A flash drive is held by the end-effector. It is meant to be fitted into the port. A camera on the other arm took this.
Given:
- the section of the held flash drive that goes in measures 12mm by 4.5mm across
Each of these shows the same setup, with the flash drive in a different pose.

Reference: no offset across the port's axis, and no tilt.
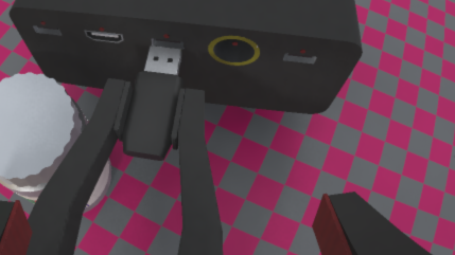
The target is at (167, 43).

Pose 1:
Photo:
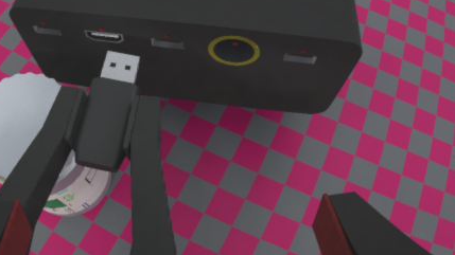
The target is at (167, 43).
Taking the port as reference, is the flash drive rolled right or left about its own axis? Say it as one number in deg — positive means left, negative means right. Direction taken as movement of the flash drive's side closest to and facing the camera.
-9
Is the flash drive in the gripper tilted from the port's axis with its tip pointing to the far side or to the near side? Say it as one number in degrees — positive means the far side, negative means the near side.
2
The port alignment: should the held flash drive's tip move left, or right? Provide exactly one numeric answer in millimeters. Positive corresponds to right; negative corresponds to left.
14.6
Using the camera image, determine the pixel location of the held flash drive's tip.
(123, 56)
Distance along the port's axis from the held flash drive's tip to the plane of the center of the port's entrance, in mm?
11.3 mm

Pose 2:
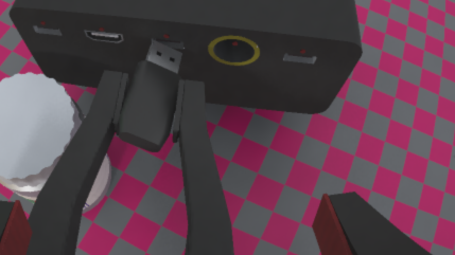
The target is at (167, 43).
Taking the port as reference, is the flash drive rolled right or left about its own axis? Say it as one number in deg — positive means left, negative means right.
-25
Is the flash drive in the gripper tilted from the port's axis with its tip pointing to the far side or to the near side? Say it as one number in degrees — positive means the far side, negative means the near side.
12
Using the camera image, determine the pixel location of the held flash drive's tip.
(166, 49)
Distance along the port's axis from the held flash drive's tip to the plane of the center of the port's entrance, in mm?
2.9 mm

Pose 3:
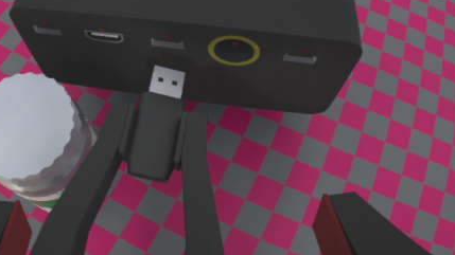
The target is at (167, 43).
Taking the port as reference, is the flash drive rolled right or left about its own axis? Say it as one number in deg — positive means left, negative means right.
-14
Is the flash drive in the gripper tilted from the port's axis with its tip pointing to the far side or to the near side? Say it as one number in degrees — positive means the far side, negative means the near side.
0
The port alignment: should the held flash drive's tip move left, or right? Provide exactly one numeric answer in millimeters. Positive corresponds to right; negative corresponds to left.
-2.8
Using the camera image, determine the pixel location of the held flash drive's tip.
(169, 71)
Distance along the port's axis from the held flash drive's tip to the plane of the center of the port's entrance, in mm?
8.7 mm

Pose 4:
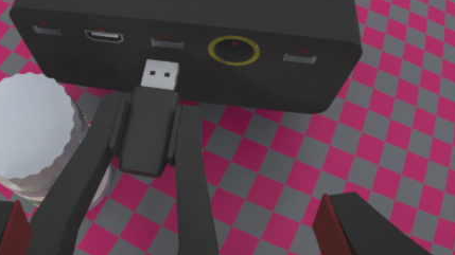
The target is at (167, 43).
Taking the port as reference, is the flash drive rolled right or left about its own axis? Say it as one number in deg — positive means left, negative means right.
0
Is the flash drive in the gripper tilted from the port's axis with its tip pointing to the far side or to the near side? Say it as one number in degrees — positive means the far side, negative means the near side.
0
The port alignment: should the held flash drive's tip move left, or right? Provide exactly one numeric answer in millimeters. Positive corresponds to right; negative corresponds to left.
0.0
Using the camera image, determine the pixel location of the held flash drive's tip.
(163, 63)
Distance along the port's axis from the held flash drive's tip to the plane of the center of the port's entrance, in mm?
9.2 mm

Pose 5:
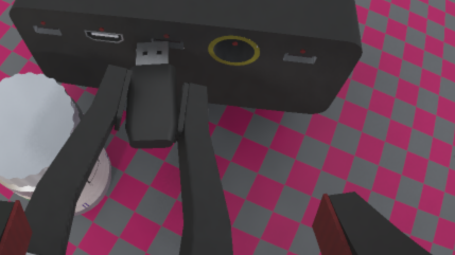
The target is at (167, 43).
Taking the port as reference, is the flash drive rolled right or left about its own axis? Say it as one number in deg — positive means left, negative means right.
2
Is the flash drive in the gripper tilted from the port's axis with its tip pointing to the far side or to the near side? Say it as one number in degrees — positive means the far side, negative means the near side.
9
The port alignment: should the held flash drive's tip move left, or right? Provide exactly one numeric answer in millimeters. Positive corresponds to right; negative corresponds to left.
5.2
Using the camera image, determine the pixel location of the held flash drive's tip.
(153, 45)
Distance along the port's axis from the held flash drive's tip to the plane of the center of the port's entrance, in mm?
1.5 mm

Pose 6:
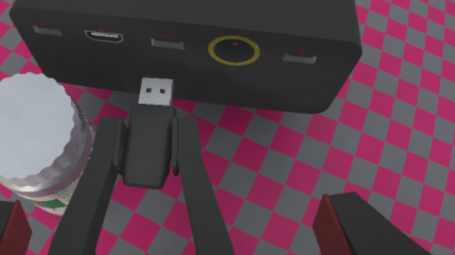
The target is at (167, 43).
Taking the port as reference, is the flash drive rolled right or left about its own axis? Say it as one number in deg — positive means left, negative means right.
2
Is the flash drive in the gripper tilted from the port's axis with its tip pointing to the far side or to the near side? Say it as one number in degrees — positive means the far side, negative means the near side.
1
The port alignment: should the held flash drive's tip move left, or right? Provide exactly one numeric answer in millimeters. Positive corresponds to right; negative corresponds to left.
0.5
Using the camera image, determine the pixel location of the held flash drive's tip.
(158, 80)
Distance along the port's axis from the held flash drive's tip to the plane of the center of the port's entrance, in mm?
11.2 mm

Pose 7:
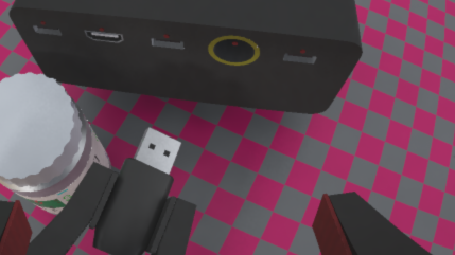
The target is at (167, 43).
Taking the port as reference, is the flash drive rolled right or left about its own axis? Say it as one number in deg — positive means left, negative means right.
-24
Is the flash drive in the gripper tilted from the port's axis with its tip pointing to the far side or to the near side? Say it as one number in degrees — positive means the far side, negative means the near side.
-2
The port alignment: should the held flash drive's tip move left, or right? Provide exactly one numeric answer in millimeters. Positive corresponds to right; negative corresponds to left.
-5.2
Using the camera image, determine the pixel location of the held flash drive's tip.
(163, 135)
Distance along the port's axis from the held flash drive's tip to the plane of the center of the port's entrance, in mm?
37.9 mm
